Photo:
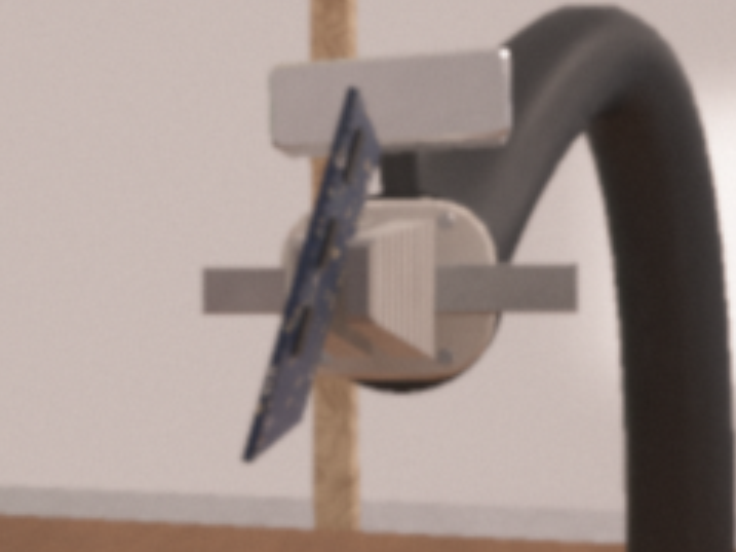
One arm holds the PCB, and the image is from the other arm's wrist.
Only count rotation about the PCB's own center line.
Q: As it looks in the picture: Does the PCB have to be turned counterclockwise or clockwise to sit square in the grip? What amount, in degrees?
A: 16° counterclockwise

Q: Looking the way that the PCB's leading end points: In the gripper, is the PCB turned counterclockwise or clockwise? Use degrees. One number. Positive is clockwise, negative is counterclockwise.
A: -16
